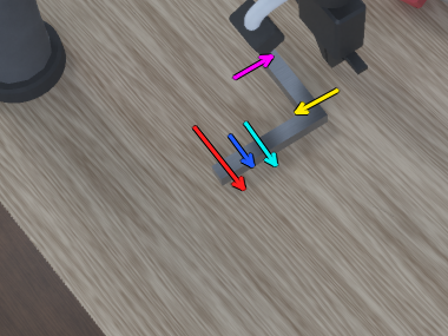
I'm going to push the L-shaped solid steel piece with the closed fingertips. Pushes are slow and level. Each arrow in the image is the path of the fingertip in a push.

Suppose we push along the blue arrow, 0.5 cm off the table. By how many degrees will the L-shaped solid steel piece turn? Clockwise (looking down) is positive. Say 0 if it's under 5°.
-20
